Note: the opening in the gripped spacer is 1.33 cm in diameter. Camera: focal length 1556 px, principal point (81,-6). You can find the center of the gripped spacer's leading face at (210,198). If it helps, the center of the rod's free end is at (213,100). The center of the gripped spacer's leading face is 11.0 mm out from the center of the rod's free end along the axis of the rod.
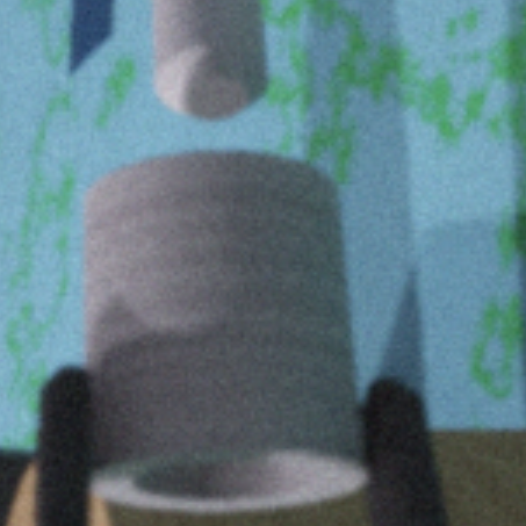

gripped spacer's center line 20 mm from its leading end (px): (224,462)
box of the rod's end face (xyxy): [179, 78, 248, 121]
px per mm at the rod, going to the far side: 7.5
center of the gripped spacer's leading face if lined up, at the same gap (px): (221,211)
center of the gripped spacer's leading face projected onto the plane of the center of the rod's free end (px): (203,87)

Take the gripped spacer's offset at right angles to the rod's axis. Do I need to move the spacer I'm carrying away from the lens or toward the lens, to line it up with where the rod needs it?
I need to move it away from the lens.

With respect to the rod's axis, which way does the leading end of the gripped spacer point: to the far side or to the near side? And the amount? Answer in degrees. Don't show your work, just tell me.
near side, 13°

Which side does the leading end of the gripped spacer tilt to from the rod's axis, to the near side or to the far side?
near side

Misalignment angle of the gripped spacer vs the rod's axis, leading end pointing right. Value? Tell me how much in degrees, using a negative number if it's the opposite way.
1

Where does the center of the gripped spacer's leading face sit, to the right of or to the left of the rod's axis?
left
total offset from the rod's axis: 2.0 mm
